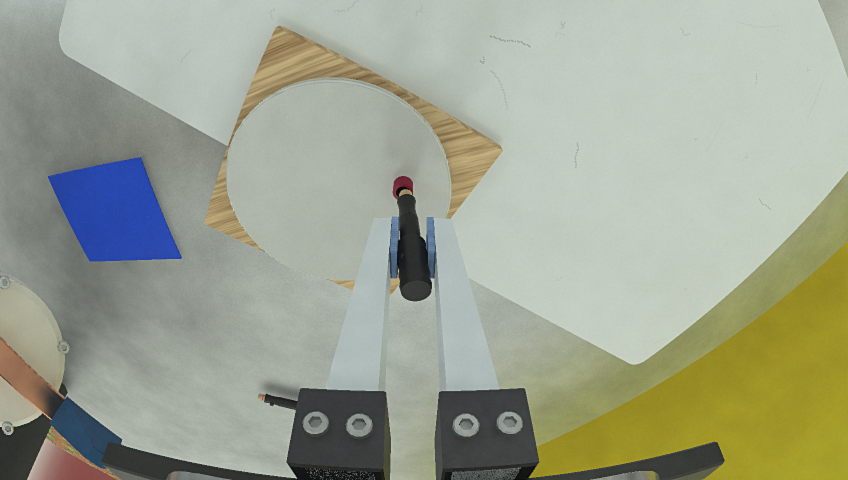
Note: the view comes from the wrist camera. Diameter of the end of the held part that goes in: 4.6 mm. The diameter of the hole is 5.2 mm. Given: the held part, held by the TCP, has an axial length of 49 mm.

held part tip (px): (405, 194)
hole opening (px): (402, 192)
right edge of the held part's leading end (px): (411, 194)
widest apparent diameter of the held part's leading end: 12 px
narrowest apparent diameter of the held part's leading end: 10 px
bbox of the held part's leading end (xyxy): [399, 189, 411, 199]
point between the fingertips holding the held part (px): (412, 229)
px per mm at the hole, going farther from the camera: 2.3
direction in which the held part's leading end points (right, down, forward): [-0.10, -0.65, 0.76]

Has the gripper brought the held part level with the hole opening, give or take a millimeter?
yes
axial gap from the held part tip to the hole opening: 0.04 cm
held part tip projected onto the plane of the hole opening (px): (405, 193)

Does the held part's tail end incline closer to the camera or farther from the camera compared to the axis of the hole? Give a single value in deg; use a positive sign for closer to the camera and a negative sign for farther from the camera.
-3.4

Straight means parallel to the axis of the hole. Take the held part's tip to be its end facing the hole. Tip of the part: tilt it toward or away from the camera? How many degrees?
Away, 3.4°

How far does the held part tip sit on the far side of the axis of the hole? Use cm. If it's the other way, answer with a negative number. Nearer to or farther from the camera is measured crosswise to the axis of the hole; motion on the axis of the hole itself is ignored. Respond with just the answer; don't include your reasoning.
0.05

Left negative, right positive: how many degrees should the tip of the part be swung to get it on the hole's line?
4.6°

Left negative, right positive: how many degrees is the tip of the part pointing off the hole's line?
-4.6°
